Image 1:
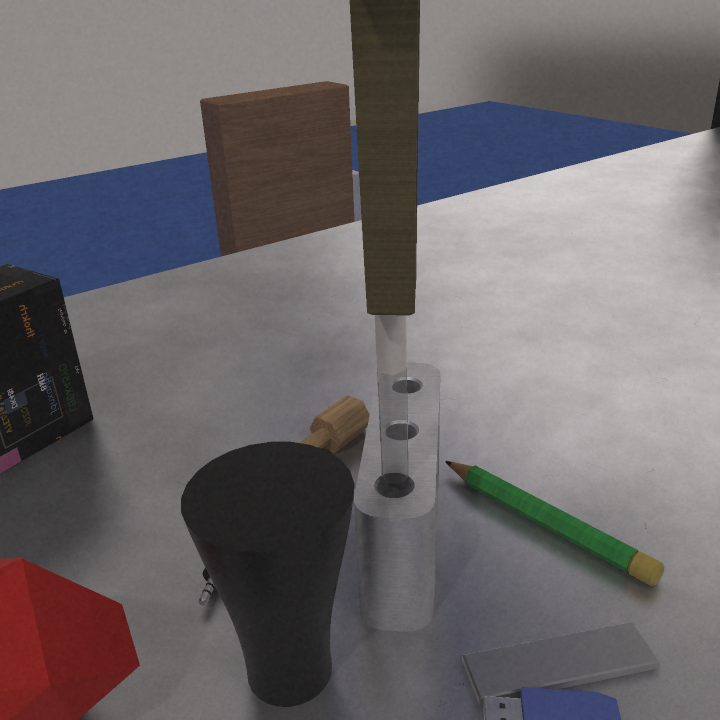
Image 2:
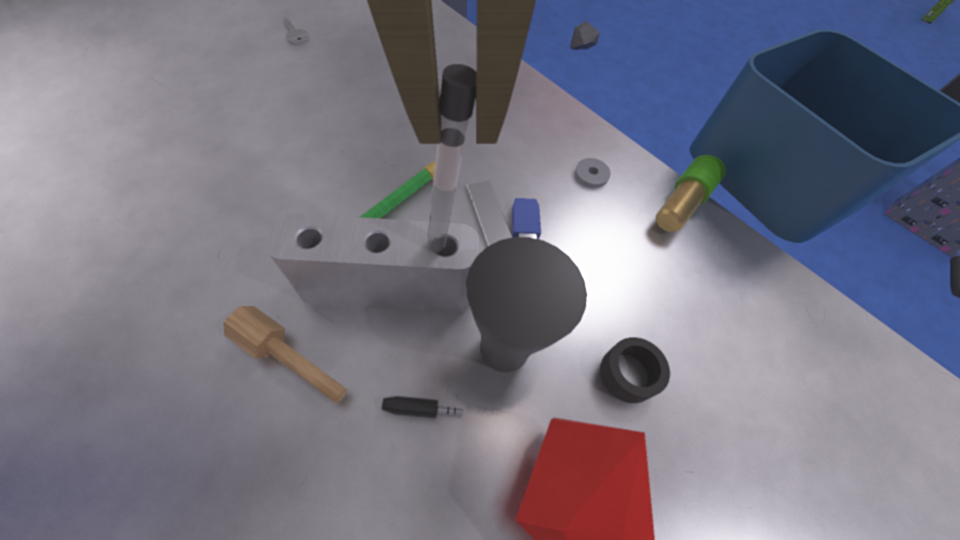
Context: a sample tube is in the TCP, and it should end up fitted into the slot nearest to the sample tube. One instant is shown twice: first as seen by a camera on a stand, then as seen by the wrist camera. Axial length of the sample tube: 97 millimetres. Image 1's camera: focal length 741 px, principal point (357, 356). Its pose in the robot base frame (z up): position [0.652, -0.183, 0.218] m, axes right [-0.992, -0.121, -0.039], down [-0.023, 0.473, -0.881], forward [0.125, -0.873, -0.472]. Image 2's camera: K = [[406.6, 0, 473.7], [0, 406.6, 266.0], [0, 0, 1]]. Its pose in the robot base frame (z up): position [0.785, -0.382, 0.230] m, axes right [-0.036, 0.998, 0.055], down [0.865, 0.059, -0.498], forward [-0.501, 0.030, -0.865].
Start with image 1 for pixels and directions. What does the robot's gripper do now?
Tilt the sample tube's tail end 6.0° to the far side, pivoting on its tip. Move the sample tube 5 mm to the near side. Then slide it straight in.
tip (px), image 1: (395, 475)
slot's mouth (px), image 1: (394, 485)
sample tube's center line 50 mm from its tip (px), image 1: (391, 360)
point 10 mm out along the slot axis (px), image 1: (393, 462)
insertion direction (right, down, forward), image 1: [0.04, 0.88, 0.47]
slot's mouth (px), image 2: (445, 245)
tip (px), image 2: (435, 244)
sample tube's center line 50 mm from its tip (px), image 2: (445, 178)
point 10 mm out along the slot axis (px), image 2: (445, 234)
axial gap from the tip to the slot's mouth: 1 mm
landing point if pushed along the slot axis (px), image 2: (435, 245)
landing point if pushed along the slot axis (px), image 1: (395, 476)
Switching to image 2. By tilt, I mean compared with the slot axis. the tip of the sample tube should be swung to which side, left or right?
right
